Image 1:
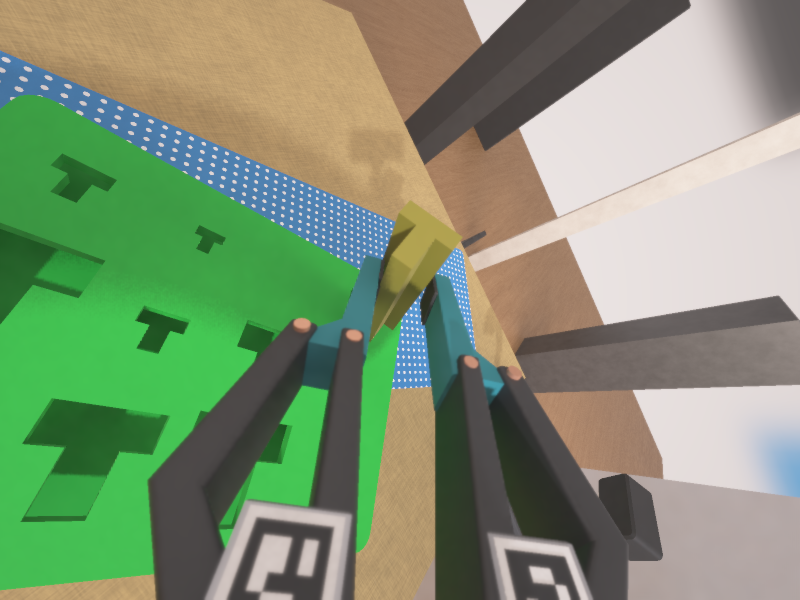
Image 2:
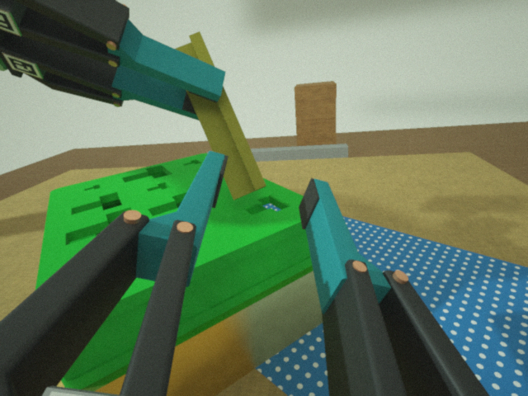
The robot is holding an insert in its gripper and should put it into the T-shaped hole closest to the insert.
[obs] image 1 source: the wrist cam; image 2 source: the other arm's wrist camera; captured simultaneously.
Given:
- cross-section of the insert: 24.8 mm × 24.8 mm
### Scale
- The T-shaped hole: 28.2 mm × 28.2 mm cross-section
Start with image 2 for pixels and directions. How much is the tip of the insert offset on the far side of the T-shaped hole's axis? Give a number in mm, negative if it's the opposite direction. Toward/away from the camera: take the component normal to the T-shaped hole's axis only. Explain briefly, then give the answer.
Image 2: tip at (249, 193), T-shaped hole at (263, 205)
Image 1: tip at (375, 325), T-shaped hole at (363, 312)
Let g be the gap along the axis, d the offset away from image 2's camera, and s the offset to the right in image 2
s ≈ -9.6 mm
In image 2 it looks 10.0 mm out along the axis: 0.9 g + 0.43 d + 0.01 s = 10.0
In image 1 it looks 11.5 mm across the axis (down is positive): -0.93 d - 0.37 s = 11.5
Solving: g = 15.3 mm, d = -8.5 mm
=> -8.5

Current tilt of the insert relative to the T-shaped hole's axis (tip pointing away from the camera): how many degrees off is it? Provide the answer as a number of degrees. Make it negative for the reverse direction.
-24

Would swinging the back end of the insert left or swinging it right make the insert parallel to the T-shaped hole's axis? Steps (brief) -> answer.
Tip at (249, 193)
50 mm back along its center line: (222, 129)
If it were straight, that would be at (240, 123)
The difference has a component of 20.9 px left
At about 1.45 px/mm, that's 20.9 / 1.45 = 14.4 mm
Its back end leans asin(14.4 / 50) = 17° that way, so its tip points right
=> right

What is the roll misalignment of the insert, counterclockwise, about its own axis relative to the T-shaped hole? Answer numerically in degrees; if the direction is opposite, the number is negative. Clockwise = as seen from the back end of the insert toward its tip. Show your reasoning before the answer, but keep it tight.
Across its tip, its midline runs from (233, 199) to (265, 186)
Matched to the T-shaped hole, that would run from (234, 199) to (263, 187)
So it's rolled about 24° clockwise
=> -24

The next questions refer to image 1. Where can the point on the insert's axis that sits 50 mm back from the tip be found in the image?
(388, 300)

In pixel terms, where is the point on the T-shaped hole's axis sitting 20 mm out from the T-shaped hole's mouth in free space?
(379, 306)

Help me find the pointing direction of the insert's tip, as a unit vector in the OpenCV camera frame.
[-0.22, 0.36, 0.91]

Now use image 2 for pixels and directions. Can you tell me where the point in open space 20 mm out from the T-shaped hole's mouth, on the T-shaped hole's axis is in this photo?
(261, 181)

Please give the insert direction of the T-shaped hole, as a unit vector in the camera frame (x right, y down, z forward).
[0.10, 0.91, 0.41]

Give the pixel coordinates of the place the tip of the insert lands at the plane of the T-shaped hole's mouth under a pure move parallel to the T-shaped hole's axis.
(252, 211)

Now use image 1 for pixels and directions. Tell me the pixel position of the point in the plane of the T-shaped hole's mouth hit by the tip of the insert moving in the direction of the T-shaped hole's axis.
(363, 328)
